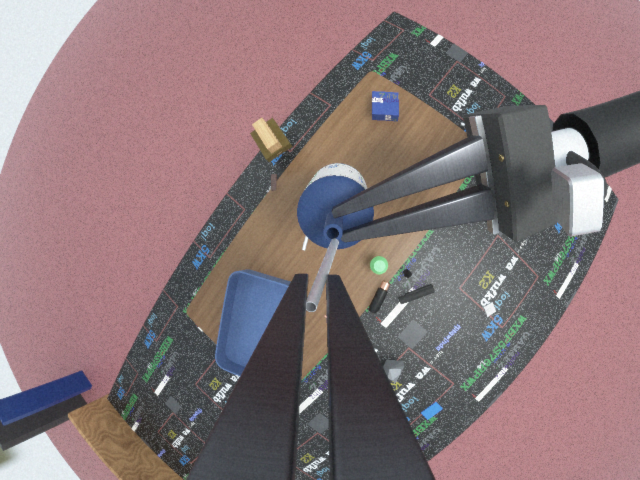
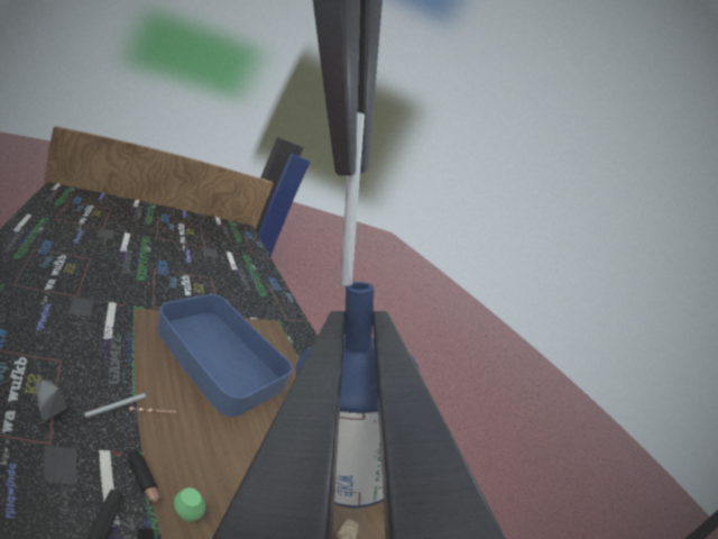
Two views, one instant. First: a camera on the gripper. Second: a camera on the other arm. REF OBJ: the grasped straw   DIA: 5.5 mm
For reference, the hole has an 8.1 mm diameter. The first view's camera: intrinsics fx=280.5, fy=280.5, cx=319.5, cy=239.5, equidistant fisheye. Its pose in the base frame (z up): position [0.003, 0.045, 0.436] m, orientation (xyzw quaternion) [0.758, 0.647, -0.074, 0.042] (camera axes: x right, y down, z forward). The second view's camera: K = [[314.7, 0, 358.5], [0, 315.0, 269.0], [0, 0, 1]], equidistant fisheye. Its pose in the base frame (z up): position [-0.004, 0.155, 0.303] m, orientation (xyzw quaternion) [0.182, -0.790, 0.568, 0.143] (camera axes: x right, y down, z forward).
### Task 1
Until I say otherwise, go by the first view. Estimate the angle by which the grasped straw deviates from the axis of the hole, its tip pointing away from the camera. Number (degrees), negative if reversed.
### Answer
0
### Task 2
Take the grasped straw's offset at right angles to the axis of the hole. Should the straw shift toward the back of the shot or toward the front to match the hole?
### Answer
Toward the front
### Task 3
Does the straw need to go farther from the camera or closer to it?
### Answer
Closer to the camera, by 6.0 mm.
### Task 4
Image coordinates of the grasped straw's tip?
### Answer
(334, 242)
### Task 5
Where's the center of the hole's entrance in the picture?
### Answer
(332, 233)
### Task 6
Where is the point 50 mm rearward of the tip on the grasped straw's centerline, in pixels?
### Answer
(321, 278)
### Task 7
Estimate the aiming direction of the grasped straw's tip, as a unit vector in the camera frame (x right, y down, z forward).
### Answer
[0.18, -0.36, 0.91]
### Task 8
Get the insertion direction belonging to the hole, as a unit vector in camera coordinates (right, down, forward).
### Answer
[0.09, -0.38, 0.92]
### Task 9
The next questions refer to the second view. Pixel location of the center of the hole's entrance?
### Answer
(359, 286)
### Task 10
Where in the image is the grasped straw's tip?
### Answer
(345, 283)
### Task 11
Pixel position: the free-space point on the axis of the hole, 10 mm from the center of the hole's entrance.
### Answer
(360, 264)
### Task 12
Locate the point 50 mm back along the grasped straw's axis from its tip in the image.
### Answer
(353, 170)
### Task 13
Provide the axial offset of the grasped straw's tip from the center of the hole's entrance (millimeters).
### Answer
0.8 mm
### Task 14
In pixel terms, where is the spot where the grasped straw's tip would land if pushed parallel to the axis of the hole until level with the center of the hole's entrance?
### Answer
(345, 285)
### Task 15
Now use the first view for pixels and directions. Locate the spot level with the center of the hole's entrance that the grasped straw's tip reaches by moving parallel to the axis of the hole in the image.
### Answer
(334, 241)
